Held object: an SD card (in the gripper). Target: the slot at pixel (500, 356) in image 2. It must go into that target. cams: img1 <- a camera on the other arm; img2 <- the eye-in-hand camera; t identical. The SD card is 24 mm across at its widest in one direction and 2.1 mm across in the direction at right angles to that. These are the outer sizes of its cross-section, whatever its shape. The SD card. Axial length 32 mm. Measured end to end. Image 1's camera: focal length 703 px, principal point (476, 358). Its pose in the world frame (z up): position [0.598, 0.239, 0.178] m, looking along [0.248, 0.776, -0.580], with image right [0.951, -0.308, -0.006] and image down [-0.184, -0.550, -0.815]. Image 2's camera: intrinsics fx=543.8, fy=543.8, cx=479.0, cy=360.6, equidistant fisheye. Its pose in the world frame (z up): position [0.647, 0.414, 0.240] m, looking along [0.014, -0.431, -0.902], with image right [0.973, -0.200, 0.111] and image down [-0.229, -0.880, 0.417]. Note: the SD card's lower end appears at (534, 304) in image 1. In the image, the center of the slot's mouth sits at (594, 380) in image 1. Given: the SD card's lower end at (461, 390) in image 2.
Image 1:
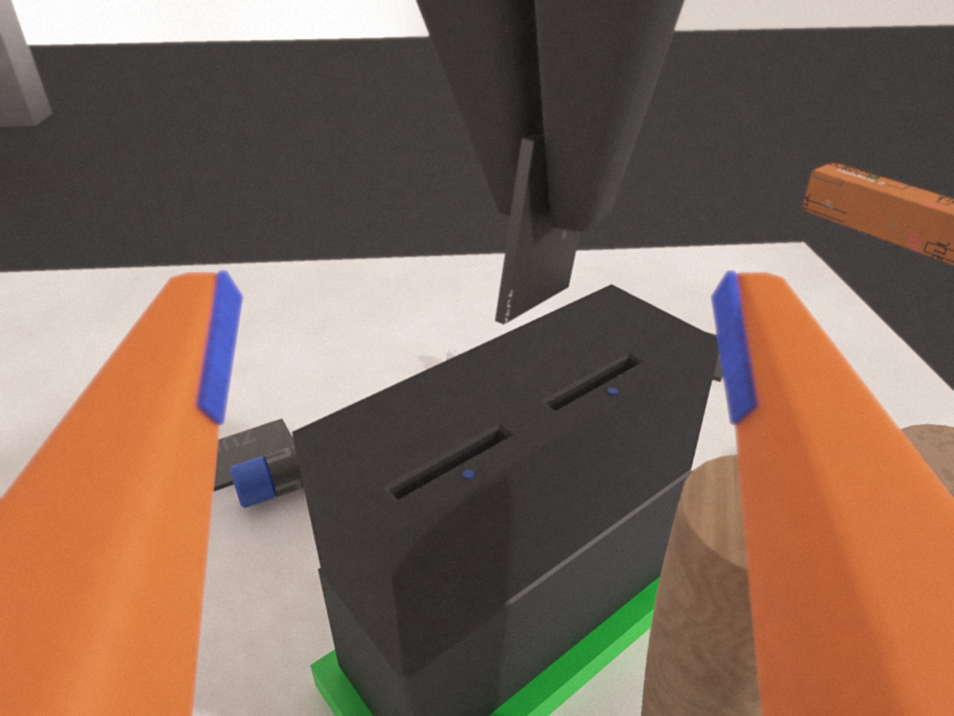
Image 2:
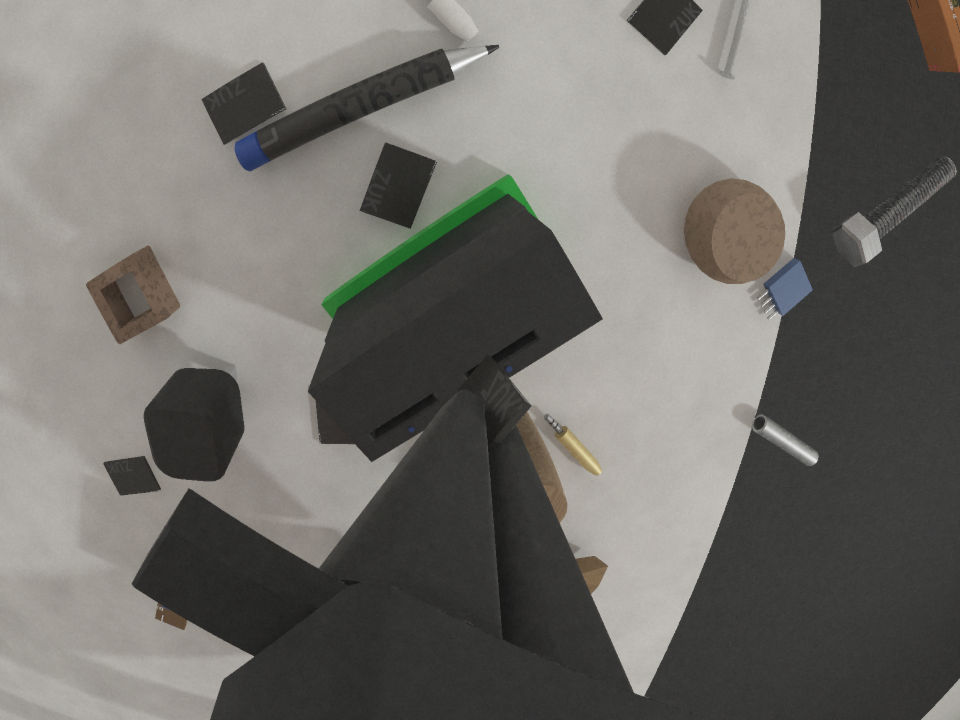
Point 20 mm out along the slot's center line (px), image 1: (603, 296)
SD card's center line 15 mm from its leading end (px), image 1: (547, 228)
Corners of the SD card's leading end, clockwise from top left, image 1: (494, 321), (559, 284), (568, 288), (504, 325)
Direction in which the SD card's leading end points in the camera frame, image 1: [-0.12, 0.86, 0.49]
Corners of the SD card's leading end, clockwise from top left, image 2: (487, 354), (492, 358), (437, 425), (431, 421)
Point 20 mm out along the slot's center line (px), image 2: (511, 386)
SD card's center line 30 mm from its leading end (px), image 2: (491, 441)
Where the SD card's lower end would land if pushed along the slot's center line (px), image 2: (456, 360)
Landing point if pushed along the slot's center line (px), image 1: (530, 386)
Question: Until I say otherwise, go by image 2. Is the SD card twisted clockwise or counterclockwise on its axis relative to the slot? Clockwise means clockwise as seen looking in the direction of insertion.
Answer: Counterclockwise
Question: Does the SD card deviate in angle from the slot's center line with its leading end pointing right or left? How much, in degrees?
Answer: Left, 9°
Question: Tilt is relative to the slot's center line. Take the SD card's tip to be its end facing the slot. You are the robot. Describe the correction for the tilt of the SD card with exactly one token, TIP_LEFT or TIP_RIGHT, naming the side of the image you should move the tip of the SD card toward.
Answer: TIP_RIGHT
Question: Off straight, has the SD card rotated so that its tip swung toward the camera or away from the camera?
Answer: Away from the camera
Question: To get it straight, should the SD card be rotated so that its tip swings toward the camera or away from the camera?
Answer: Toward the camera
